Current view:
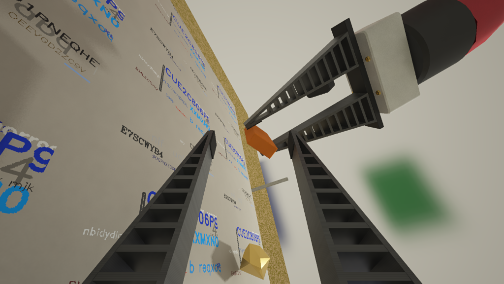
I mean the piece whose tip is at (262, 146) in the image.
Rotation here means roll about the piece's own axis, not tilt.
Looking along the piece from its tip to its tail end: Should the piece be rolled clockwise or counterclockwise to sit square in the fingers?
Clockwise
